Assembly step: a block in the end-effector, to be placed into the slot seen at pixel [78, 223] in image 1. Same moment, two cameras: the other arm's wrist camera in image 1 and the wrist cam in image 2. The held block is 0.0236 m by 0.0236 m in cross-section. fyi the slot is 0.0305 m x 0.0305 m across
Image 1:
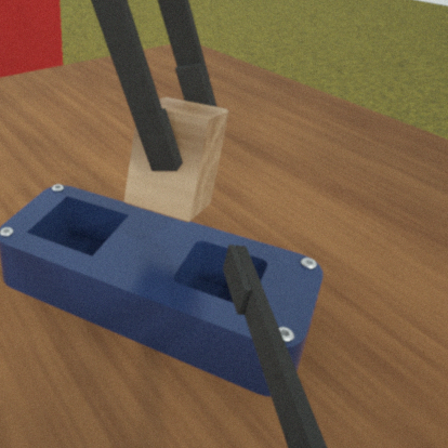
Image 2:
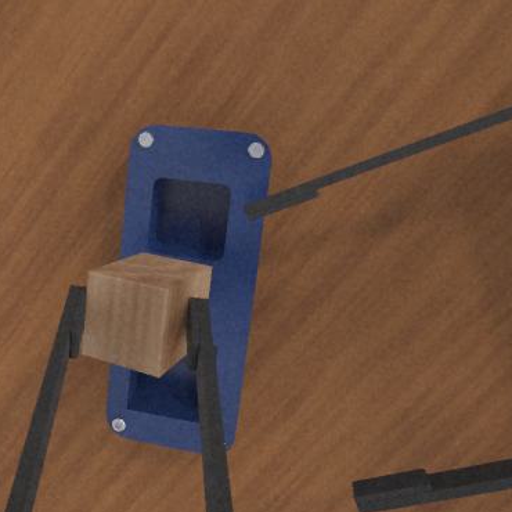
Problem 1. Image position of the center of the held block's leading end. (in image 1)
(167, 204)

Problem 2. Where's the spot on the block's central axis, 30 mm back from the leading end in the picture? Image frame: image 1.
(182, 121)

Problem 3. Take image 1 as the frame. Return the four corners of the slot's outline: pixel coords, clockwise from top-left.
(26, 232), (67, 196), (129, 215), (92, 256)

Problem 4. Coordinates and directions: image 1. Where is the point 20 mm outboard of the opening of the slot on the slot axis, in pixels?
(76, 181)

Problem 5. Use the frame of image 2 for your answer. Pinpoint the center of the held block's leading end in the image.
(173, 295)

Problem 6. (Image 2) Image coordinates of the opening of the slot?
(171, 378)

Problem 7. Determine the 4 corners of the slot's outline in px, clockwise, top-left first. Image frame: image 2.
(134, 332), (217, 345), (208, 424), (126, 409)

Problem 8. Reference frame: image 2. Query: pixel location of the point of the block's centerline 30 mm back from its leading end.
(130, 318)

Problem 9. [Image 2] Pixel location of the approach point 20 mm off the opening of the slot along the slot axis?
(162, 403)

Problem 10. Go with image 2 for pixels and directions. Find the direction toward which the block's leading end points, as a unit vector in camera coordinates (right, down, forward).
[0.46, -0.10, 0.88]

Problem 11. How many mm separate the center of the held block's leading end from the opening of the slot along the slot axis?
21.3 mm

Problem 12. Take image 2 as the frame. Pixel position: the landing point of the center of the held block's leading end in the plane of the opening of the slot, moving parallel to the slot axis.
(180, 278)

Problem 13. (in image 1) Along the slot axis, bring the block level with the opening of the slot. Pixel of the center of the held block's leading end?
(165, 251)

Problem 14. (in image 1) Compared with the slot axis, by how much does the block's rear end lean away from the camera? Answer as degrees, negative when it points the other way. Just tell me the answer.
13

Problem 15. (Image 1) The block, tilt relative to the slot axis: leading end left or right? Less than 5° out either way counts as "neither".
Left

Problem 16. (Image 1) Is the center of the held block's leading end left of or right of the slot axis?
Right

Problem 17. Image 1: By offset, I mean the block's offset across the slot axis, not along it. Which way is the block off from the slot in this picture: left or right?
right

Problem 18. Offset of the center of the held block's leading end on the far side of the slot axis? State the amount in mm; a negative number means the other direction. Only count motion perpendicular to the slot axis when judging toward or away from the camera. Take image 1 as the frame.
-16.8

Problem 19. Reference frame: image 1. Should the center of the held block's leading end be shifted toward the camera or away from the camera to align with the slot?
Away
